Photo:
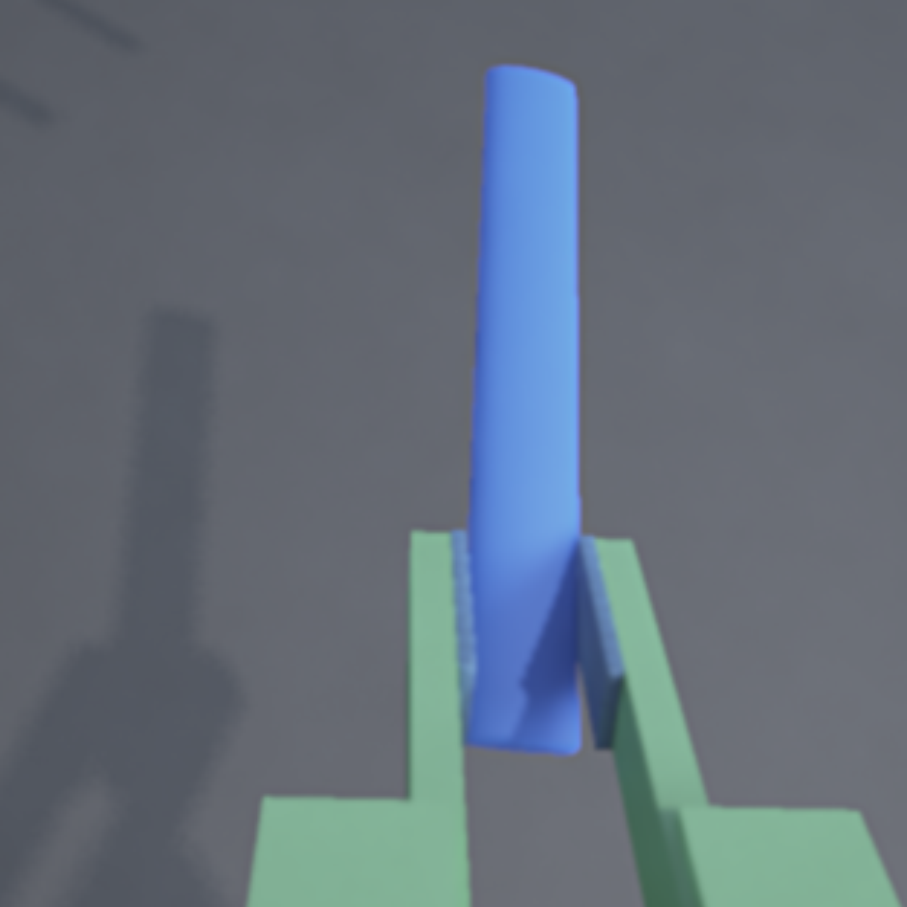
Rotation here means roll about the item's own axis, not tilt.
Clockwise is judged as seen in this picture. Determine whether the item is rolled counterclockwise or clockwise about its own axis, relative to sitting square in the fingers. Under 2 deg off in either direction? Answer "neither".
clockwise
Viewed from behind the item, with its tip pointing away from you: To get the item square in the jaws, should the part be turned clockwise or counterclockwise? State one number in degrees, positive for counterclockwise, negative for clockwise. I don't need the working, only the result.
10.3
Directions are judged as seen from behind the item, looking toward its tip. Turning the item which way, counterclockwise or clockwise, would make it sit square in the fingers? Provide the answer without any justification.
counterclockwise
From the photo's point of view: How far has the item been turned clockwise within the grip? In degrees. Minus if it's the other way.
10.3
